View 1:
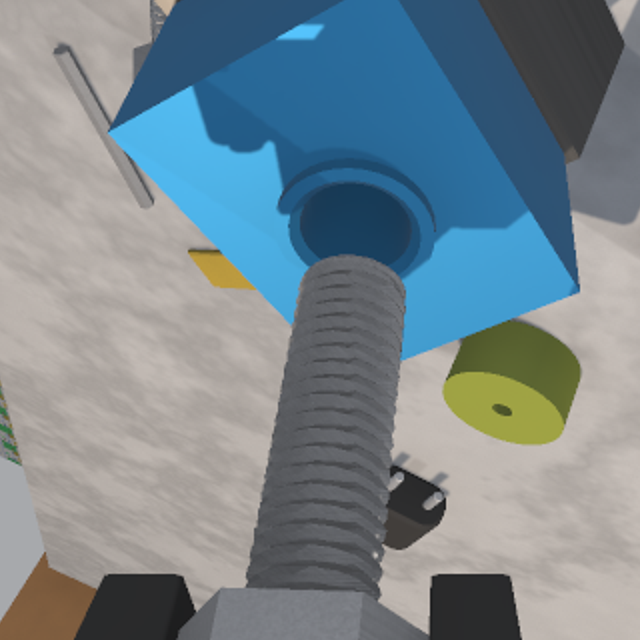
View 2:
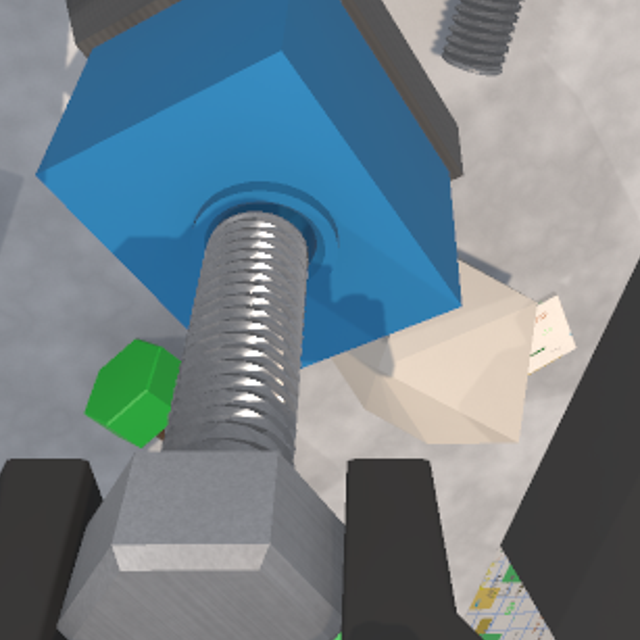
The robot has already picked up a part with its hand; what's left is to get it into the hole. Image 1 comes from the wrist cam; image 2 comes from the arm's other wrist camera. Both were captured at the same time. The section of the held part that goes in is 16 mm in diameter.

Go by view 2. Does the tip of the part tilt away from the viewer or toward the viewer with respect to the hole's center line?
Away
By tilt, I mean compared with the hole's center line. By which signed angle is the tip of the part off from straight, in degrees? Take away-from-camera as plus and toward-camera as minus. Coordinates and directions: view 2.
+6°
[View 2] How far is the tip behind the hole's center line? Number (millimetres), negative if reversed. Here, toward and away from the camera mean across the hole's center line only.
-4.9
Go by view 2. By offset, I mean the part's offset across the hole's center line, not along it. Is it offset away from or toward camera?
Toward
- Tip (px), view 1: (354, 289)
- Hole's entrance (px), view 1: (354, 235)
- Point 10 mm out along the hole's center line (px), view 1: (348, 280)
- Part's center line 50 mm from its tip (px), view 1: (308, 619)
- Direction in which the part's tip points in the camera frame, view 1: [0.02, -0.78, 0.63]
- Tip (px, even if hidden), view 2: (258, 251)
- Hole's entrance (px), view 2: (264, 248)
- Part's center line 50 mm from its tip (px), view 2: (218, 517)
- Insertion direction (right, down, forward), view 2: [-0.01, -0.64, 0.77]
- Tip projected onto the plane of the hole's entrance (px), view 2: (262, 224)
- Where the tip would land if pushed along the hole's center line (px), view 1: (358, 261)
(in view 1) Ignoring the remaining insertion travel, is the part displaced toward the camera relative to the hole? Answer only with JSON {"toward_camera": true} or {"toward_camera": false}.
{"toward_camera": false}
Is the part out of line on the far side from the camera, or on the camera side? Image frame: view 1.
On the far side from the camera, 4.9 mm.
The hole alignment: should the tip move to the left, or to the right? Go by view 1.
Left
